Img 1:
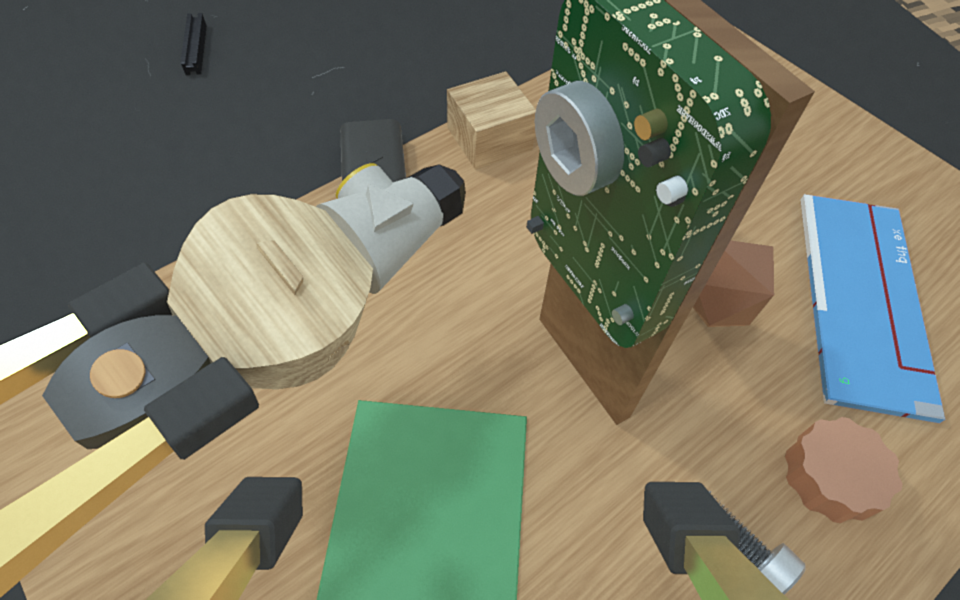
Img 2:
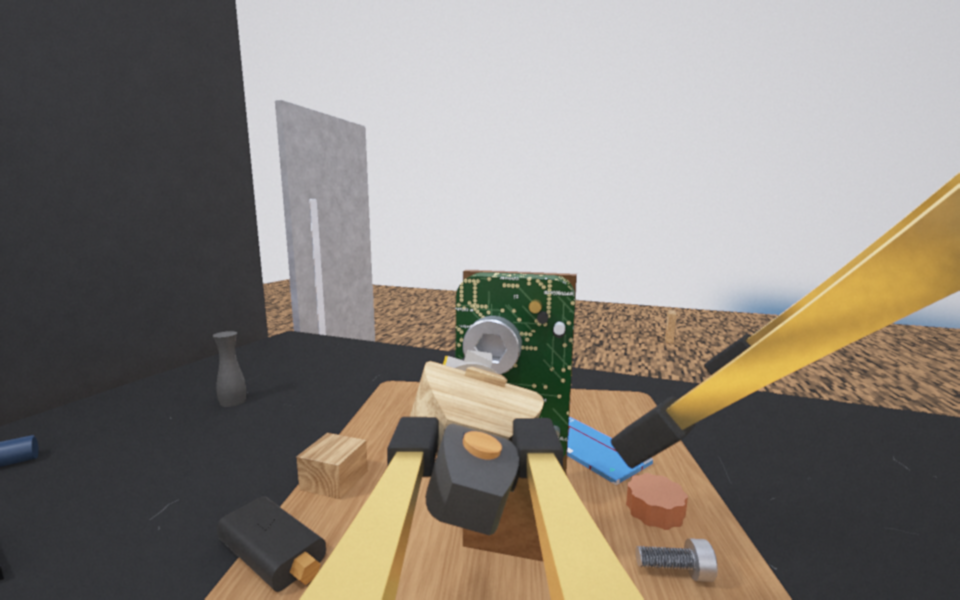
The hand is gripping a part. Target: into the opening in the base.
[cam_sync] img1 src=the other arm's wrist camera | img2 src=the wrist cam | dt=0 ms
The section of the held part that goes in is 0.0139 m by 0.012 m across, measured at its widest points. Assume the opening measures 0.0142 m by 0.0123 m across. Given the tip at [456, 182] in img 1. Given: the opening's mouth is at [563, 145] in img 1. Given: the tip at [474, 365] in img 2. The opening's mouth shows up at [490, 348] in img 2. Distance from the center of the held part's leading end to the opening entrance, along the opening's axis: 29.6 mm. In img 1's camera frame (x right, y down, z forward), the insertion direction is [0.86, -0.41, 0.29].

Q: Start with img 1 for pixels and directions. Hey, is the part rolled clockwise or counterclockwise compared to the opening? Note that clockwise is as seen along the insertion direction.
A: Clockwise
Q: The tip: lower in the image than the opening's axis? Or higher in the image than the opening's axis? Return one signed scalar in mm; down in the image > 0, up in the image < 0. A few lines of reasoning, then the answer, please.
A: Tip at [456, 182], opening at [563, 145]
Gap along the axis ≈ 29.6 mm
Pushed straight in, it lands at [564, 137]
Its miss has a component of 6.4 px up in the image
Scale that way ≈ 4.21 px/mm
Offset = 6.4 / 4.21 = 1.5 mm
So: -1.5
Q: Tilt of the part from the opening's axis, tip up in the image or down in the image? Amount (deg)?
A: 8° up
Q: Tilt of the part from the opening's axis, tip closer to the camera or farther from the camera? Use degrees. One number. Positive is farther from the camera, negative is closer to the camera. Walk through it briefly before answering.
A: If it were straight, the part would be seen about 71° from end-on
It's seen about 60° from end-on
Its rear end leans 71 - 60 = 11° closer to the camera, so its tip points farther from the camera
So: 11
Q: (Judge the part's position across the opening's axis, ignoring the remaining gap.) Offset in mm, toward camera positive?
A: 1.9 mm
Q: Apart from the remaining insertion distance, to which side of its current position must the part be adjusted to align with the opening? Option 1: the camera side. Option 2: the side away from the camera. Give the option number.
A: 2
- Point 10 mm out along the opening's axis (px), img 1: [528, 159]
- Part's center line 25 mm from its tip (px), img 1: [369, 236]
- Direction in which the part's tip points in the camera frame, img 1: [0.72, -0.53, 0.44]
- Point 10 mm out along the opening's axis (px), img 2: [485, 355]
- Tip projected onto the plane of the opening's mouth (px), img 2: [490, 343]
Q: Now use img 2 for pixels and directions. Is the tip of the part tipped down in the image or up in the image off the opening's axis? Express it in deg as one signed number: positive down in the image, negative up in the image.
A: 4
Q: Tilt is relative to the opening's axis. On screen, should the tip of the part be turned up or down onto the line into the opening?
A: up
